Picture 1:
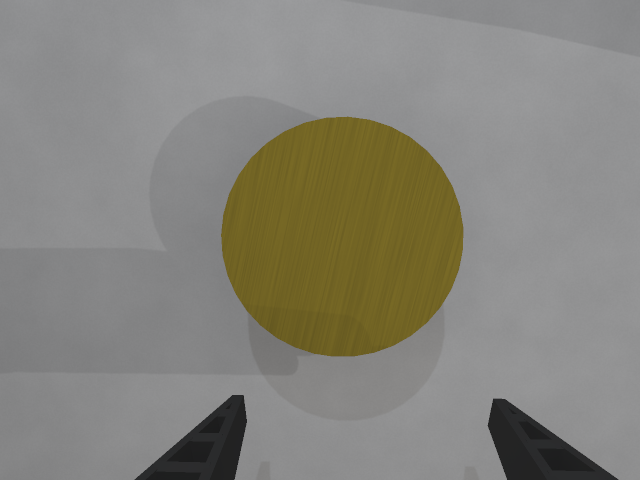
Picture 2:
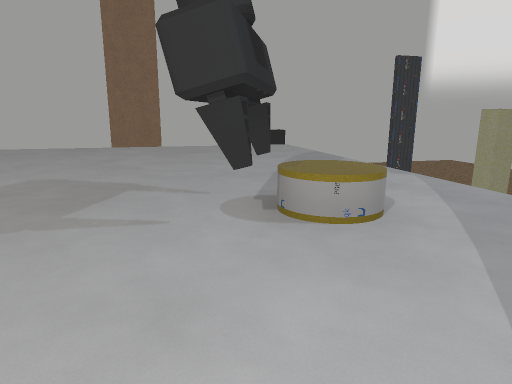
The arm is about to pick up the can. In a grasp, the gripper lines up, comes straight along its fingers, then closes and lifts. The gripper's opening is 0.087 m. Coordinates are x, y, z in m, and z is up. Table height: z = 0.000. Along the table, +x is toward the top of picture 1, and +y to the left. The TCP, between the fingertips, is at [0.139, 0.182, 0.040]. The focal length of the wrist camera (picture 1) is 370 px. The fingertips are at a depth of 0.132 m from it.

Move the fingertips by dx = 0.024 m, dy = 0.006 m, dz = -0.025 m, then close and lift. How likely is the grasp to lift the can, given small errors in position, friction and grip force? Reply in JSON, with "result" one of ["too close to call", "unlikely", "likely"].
{"result": "unlikely"}
